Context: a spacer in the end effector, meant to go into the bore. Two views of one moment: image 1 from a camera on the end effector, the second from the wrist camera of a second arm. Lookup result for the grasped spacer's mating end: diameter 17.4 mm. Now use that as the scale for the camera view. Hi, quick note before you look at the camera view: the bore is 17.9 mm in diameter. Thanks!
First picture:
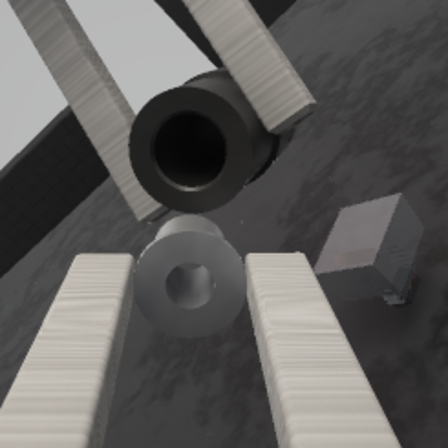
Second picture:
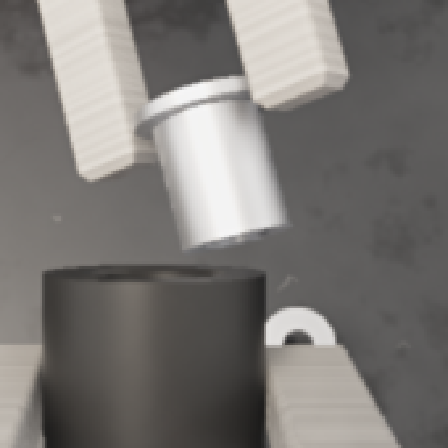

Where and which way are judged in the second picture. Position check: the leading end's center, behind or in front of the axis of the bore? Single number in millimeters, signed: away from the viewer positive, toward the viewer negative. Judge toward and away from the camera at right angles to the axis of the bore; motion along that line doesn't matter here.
20
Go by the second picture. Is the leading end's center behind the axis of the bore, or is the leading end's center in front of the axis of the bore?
behind
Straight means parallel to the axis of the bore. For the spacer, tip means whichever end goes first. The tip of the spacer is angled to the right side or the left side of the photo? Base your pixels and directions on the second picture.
It is angled to the right side.
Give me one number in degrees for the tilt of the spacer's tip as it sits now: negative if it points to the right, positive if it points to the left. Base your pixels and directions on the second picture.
-14°
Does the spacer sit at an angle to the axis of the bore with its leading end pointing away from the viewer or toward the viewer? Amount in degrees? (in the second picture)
toward, 9°
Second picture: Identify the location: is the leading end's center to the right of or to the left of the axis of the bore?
right
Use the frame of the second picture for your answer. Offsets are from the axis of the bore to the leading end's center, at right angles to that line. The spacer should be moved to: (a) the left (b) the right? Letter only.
a
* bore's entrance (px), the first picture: (188, 151)
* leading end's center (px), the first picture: (189, 249)
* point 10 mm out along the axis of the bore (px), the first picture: (175, 159)
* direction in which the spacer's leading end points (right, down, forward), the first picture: [0.02, -0.22, 0.97]
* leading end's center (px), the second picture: (236, 239)
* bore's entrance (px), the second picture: (154, 272)
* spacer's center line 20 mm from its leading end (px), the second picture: (205, 118)
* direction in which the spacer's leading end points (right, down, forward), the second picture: [0.24, 0.96, -0.15]
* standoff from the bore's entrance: 4 mm
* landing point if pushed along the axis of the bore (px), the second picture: (236, 262)
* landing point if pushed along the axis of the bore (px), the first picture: (194, 244)
